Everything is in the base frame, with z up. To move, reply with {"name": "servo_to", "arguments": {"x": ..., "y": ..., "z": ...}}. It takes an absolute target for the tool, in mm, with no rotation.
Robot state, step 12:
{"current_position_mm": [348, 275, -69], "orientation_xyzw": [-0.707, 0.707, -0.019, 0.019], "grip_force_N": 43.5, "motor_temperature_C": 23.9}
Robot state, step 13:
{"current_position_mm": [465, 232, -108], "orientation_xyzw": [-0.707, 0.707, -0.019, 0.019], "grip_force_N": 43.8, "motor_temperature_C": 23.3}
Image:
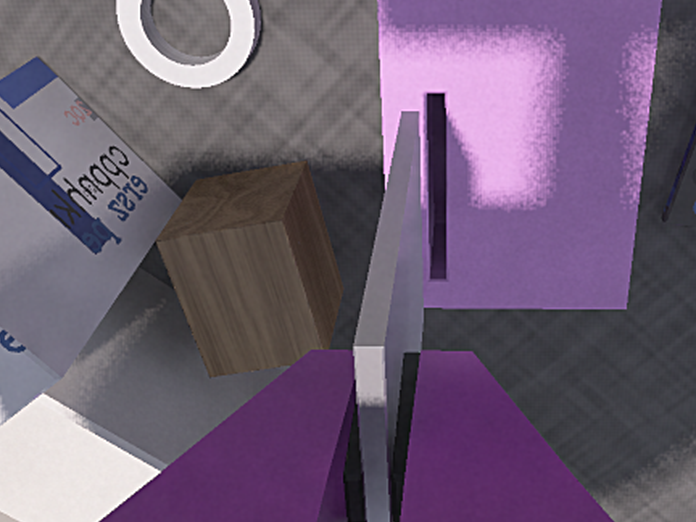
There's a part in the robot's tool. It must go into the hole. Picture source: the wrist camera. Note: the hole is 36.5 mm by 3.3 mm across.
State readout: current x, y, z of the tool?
[465, 232, -108]
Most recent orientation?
[-0.707, 0.707, -0.019, 0.019]
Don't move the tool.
{"name": "servo_to", "arguments": {"x": 465, "y": 232, "z": -108}}
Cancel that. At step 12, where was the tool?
[348, 275, -69]
